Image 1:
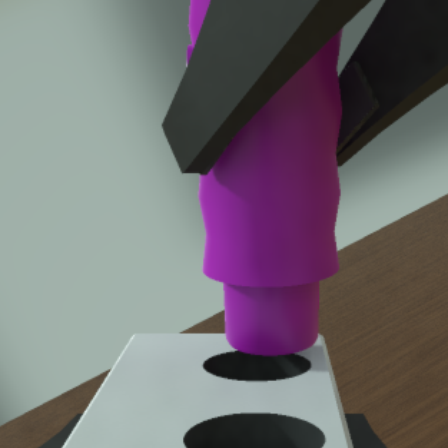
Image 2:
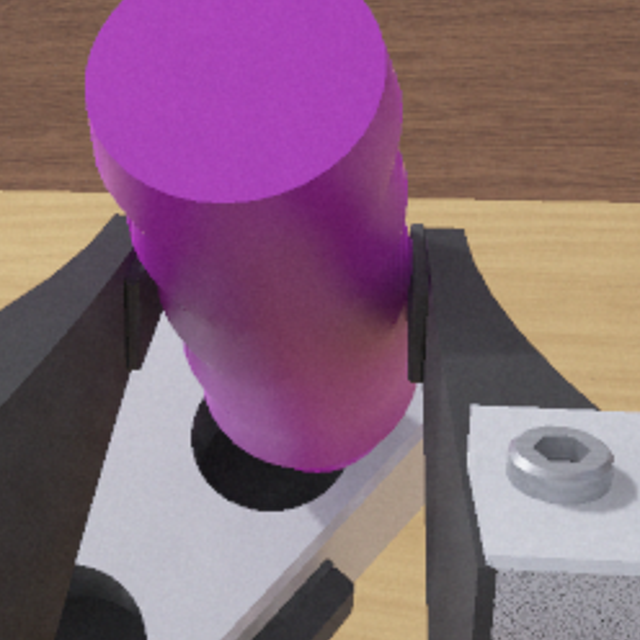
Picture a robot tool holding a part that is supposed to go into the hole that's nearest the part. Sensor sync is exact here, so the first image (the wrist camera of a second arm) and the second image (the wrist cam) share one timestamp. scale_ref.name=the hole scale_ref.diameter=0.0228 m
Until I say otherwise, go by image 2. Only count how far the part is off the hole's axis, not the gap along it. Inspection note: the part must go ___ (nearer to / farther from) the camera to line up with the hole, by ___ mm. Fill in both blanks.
Nearer to, 2 mm
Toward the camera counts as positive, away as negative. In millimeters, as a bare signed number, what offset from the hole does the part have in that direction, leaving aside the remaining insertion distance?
-2
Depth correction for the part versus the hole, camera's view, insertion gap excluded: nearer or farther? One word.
nearer
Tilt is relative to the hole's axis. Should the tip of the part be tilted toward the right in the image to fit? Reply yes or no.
no
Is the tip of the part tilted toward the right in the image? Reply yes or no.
yes
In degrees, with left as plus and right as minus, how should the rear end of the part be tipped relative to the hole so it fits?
-5°
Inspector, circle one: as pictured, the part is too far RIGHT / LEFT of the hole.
Right
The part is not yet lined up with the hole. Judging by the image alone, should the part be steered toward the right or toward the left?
Toward the left
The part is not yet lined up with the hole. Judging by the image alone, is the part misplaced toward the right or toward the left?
Toward the right
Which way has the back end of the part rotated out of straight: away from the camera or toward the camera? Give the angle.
Toward the camera, 3°
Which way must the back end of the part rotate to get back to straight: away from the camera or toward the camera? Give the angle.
Away from the camera, 3°
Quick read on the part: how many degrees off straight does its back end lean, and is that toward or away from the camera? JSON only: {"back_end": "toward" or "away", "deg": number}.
{"back_end": "toward", "deg": 3}
